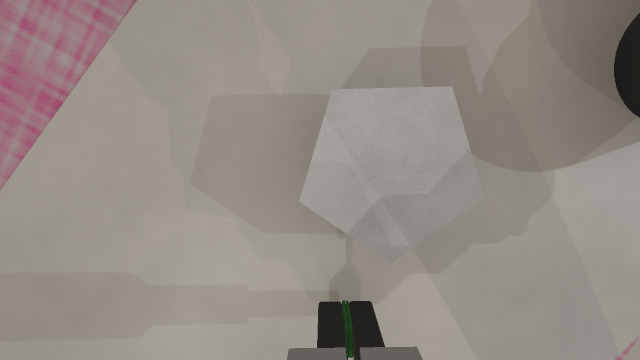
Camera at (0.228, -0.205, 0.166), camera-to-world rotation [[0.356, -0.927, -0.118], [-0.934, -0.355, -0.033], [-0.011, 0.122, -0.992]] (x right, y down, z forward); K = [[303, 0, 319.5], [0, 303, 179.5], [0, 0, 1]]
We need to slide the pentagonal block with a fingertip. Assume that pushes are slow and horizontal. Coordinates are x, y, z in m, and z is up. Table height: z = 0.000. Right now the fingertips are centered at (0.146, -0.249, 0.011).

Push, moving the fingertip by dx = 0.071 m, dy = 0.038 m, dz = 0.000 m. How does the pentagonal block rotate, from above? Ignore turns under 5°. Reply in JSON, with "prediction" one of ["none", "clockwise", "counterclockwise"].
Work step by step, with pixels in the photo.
The push goes from (345, 313) to (326, 167).
In the photo, it goes mostly up.
The center of mass is at (381, 165).
The push's line passes left of the center of mass.
Pushing up, left of the center of mass, turns it clockwise.
Answer: {"prediction": "clockwise"}
